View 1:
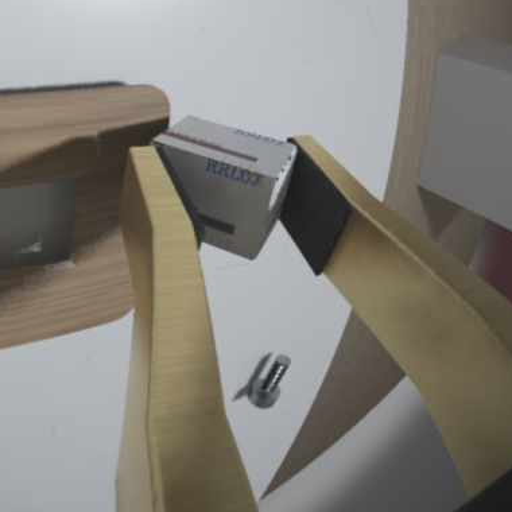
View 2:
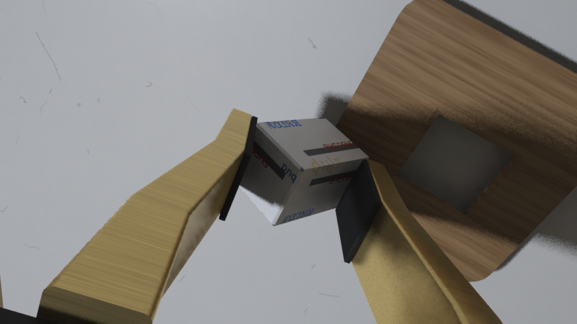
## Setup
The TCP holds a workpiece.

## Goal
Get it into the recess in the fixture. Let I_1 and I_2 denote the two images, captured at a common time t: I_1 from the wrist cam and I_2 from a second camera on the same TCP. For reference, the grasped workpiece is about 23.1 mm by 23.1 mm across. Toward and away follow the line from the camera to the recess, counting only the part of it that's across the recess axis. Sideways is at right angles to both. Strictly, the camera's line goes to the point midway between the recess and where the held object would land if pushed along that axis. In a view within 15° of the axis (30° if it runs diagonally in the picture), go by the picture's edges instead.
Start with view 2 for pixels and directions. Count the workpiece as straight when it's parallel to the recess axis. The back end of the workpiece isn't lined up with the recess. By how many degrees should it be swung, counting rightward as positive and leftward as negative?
+27°
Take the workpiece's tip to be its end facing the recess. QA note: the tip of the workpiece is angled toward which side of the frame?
Right
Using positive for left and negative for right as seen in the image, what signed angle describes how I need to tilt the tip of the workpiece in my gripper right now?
27°
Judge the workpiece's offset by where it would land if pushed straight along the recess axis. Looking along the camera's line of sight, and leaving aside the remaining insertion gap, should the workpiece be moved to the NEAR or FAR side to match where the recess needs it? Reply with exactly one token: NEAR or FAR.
NEAR
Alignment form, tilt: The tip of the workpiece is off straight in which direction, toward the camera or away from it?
The tip is off straight by 9° away from the camera.
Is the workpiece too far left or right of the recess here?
left
